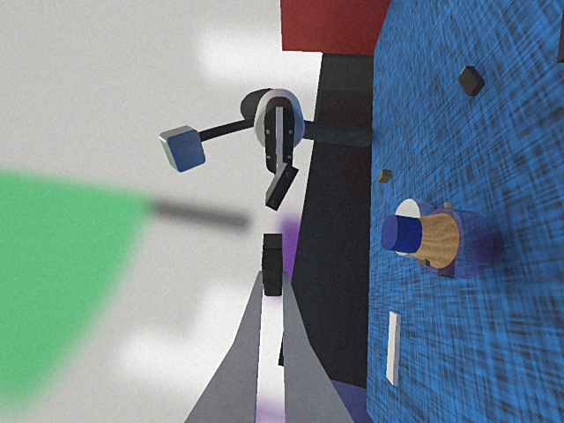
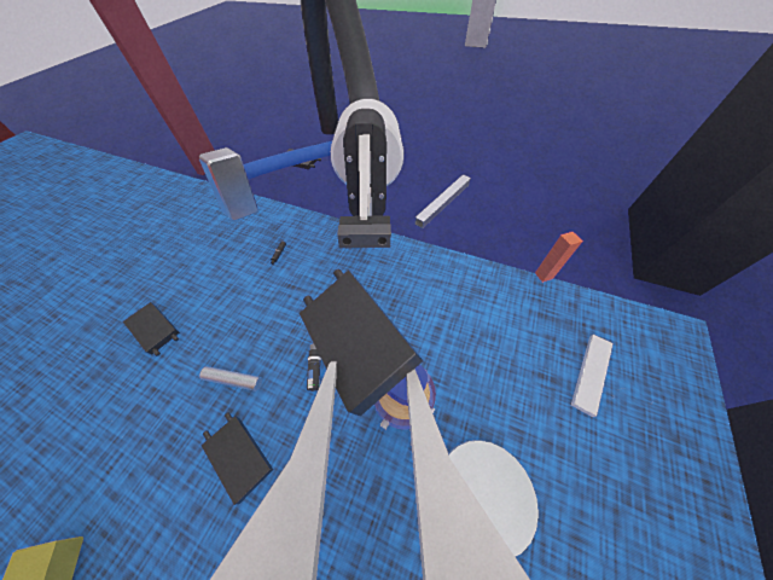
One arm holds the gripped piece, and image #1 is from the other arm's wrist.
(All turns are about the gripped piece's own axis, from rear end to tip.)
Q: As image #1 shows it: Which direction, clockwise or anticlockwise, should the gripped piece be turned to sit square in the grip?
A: Anticlockwise
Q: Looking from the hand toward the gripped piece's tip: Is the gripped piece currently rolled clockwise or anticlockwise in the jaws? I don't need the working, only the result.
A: Anticlockwise
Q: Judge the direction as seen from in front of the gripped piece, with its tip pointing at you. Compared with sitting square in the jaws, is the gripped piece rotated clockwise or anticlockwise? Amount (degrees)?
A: Clockwise, 29 degrees
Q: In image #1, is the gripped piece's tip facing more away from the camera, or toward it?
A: Toward
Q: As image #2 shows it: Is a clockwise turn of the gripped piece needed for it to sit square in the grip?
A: Yes
